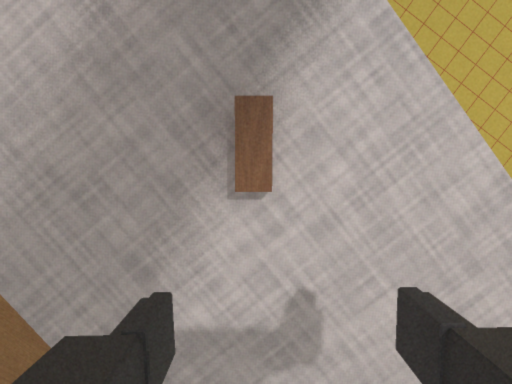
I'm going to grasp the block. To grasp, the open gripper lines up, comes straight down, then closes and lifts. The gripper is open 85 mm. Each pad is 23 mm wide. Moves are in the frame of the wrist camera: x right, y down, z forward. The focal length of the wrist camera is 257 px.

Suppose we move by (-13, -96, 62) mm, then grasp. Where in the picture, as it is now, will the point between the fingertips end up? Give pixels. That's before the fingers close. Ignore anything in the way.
(252, 117)

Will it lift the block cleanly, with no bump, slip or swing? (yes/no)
yes
